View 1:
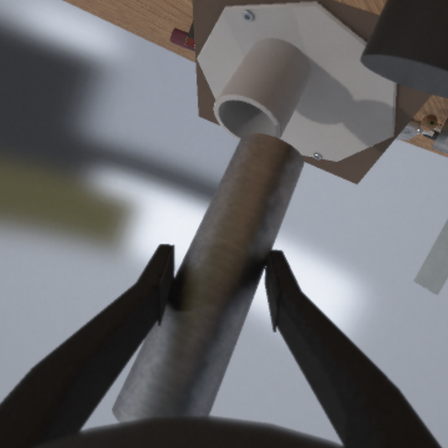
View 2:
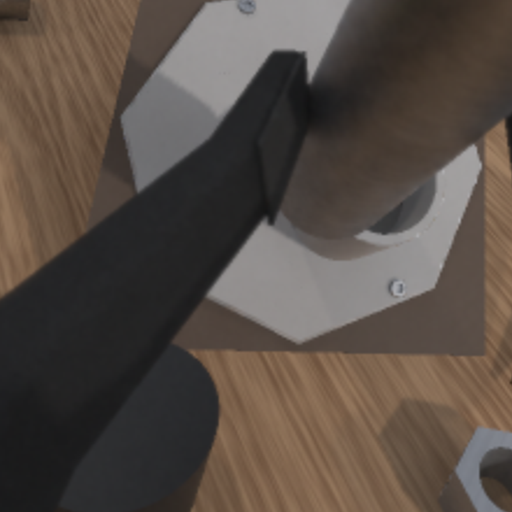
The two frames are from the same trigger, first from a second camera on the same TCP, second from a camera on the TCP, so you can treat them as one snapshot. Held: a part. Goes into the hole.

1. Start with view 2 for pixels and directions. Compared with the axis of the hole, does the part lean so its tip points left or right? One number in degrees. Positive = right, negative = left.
3
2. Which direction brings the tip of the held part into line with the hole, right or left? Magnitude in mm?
18 mm right
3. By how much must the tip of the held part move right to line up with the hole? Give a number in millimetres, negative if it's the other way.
18
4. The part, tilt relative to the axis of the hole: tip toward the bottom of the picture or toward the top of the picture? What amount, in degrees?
4° down
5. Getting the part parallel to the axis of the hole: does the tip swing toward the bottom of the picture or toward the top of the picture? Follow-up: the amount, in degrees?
4° up
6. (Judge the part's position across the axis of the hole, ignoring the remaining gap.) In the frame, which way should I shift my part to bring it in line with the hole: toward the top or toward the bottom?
top
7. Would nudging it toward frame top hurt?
No
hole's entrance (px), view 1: [246, 123]
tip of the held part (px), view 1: [271, 153]
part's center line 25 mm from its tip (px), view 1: [250, 203]
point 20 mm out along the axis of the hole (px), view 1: [227, 154]
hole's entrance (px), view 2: [385, 177]
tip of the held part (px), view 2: [333, 176]
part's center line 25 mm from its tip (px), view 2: [359, 143]
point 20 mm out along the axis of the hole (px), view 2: [412, 160]
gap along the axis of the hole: 13 mm
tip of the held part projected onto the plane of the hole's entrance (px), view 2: [320, 186]
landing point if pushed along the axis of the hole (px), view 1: [282, 131]
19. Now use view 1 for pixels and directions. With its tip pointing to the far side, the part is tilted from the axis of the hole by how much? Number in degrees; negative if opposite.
-4
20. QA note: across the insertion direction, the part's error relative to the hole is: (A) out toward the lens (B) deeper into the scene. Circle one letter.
A
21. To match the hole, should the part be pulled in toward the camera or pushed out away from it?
Pushed out
